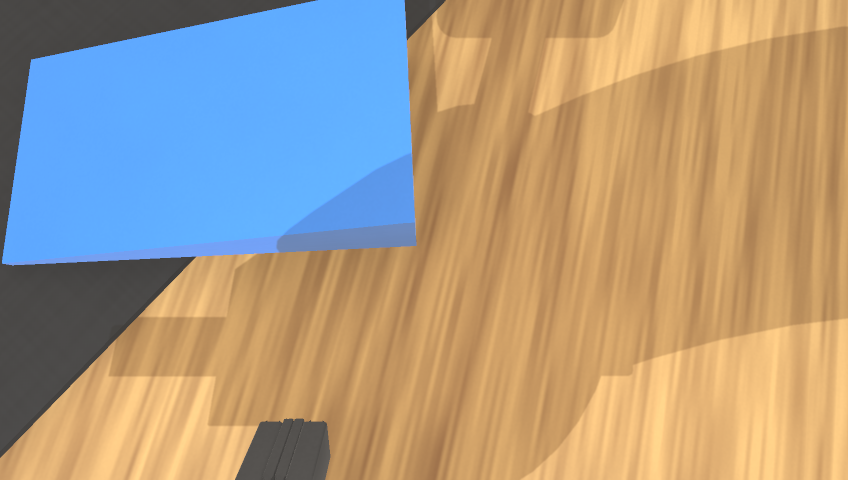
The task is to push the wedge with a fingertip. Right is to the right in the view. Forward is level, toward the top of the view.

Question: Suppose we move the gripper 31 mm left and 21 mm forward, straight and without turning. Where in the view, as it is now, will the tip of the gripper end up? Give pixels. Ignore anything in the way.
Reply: (166, 336)

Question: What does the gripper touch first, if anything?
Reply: Nothing

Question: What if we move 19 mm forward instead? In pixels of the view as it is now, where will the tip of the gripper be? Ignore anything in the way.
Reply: (301, 348)
